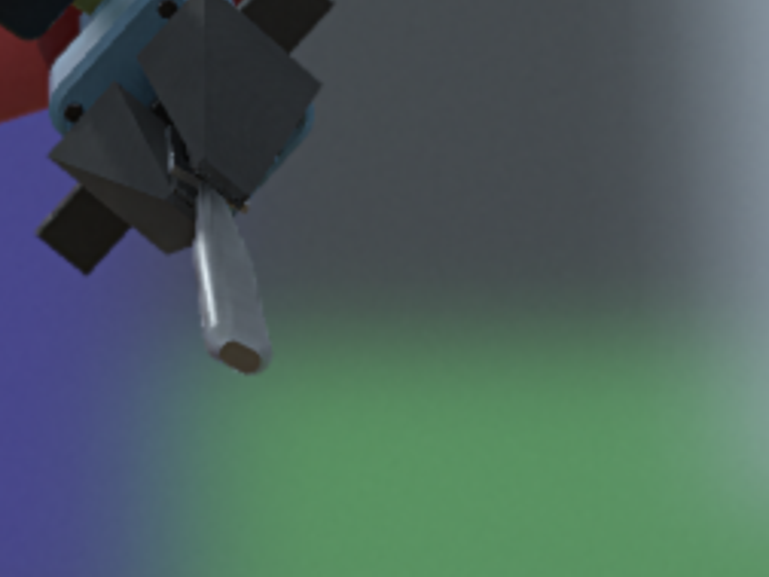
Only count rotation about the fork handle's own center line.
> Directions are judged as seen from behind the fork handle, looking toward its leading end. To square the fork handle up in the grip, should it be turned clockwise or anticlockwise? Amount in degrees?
anticlockwise, 12°
